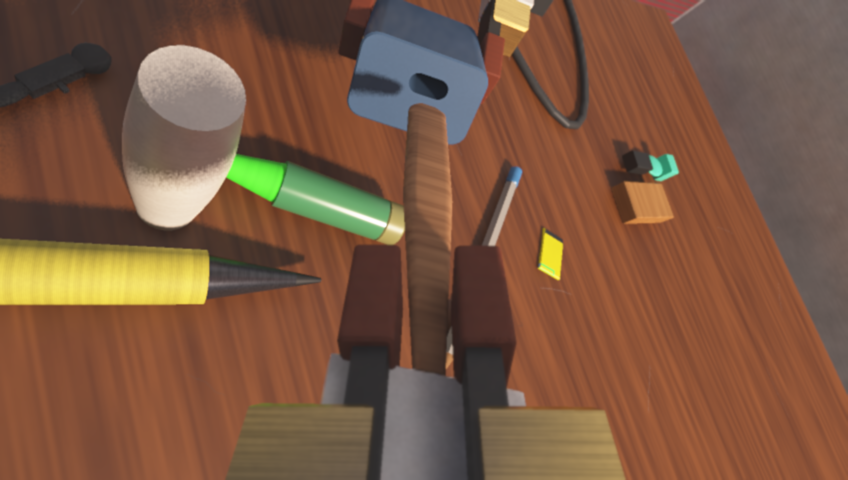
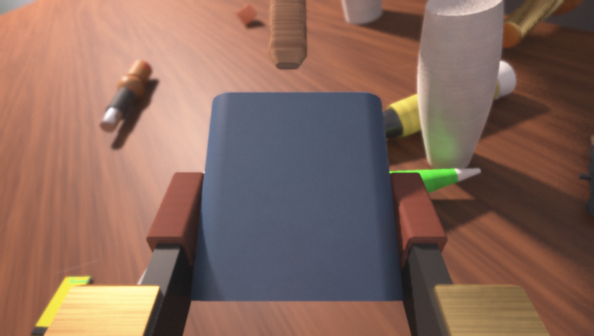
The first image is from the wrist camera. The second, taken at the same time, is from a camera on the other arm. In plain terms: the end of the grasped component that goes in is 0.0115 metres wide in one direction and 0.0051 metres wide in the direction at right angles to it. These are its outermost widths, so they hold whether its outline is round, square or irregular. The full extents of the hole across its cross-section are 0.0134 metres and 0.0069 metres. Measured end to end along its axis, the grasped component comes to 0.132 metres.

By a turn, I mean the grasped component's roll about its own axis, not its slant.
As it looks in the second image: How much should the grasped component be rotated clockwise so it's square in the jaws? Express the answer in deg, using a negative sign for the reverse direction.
19.3
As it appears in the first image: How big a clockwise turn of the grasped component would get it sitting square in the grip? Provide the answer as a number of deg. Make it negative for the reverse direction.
-19.3
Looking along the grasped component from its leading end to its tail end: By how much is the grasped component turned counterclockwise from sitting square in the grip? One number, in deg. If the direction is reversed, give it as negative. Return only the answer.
19.3
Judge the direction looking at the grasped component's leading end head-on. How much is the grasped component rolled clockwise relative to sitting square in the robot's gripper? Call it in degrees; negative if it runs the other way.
-19.3
